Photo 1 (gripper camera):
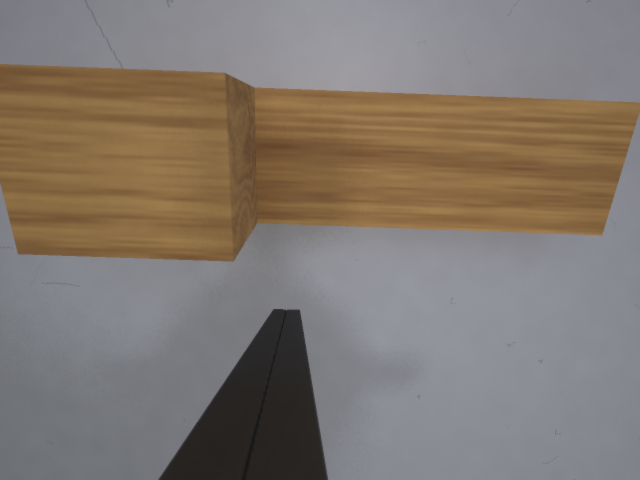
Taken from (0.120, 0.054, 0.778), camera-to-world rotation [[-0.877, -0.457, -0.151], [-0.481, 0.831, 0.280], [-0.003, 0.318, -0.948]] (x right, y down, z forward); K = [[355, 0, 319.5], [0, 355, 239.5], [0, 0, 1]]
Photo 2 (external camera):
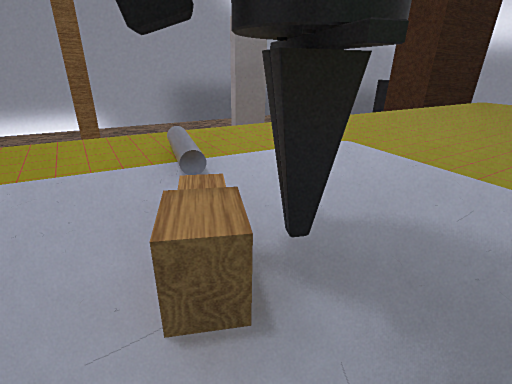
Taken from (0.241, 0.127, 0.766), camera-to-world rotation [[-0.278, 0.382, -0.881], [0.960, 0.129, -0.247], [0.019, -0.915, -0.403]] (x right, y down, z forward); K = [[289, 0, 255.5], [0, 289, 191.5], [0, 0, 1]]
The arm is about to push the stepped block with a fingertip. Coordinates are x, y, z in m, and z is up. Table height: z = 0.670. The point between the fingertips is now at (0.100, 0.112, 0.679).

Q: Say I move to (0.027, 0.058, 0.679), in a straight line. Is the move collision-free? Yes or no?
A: Yes

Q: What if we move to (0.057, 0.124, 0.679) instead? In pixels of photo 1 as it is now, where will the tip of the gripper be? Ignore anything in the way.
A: (382, 402)

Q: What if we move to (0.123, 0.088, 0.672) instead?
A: (260, 217)
